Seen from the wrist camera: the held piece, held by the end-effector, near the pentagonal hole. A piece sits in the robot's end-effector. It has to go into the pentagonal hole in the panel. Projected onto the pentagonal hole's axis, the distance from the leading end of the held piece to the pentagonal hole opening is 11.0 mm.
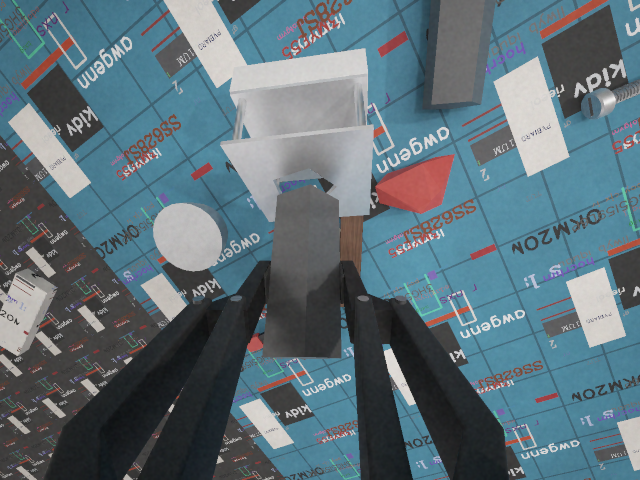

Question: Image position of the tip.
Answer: [307, 203]
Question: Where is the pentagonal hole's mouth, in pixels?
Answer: [304, 189]
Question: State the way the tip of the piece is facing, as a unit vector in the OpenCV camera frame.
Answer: [0.01, -0.91, 0.42]
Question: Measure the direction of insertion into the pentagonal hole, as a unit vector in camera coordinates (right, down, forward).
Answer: [0.00, -0.91, 0.42]
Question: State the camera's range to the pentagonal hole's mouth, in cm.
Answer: 18.6 cm
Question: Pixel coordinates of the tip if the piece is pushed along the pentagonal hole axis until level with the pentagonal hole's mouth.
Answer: [307, 188]
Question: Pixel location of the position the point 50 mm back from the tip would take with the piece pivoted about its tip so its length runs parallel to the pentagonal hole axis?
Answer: [306, 277]
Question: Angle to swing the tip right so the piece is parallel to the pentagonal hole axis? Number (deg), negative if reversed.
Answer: -1
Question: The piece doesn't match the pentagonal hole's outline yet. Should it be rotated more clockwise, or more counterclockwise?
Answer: It should be rotated more clockwise.
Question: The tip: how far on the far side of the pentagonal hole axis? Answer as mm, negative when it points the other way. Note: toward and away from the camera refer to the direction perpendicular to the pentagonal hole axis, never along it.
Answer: -0.8
